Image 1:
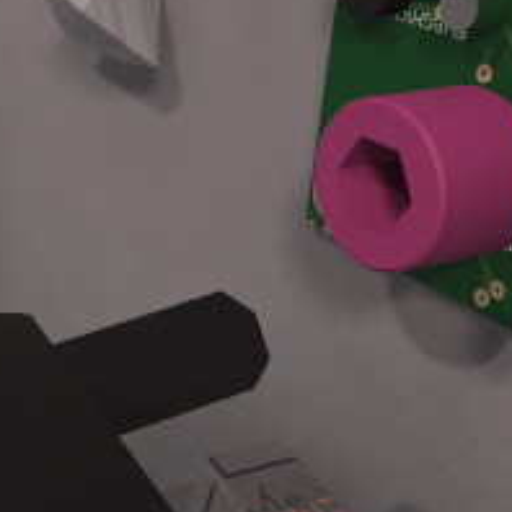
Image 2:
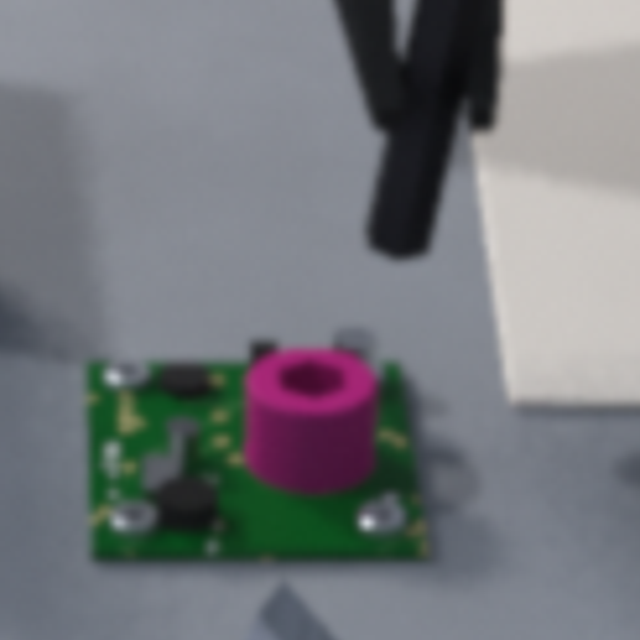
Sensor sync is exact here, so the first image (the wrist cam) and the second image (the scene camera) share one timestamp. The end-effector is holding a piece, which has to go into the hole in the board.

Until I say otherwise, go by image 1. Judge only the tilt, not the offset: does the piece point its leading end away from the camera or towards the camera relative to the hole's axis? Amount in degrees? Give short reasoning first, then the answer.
If it were straight, the piece would be seen about 54° from end-on
It's seen about 61° from end-on
Its back end leans 61 - 54 = 7° away from the camera, so its leading end points towards the camera
=> Towards, 7°

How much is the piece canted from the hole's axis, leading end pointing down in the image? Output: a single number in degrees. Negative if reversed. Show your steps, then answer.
Leading end at (243, 337)
10 mm back along its center line: (143, 371)
If it were straight, that would be at (147, 358)
The difference has a component of 12.6 px down in the image
At about 11.85 px/mm, that's 12.6 / 11.85 = 1.1 mm
Its back end leans asin(1.1 / 10) = 6° that way, so its leading end points up in the image
=> -6

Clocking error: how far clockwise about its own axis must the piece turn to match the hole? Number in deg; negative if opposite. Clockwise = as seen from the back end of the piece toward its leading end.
+1

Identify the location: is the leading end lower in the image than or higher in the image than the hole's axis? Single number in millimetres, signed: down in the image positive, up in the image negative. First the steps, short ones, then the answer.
Leading end at (243, 337), hole at (372, 186)
Gap along the axis ≈ 16.9 mm
Pushed straight in, it lands at (390, 305)
Its miss has a component of 120.9 px down in the image
Scale that way ≈ 10.82 px/mm
Offset = 120.9 / 10.82 = 11.2 mm
=> +11.2
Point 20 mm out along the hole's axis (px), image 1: (194, 216)
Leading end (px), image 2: (396, 245)
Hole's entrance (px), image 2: (312, 379)
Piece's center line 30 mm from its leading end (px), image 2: (441, 40)
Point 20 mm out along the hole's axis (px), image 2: (316, 240)
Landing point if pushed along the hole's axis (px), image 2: (391, 361)

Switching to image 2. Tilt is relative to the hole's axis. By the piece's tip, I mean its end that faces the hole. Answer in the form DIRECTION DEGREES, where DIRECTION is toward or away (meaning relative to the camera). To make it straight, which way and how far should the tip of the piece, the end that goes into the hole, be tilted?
toward 2

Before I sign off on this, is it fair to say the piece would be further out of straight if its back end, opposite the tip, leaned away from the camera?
No

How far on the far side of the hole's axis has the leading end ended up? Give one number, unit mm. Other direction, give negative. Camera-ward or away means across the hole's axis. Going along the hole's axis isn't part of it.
+5.3
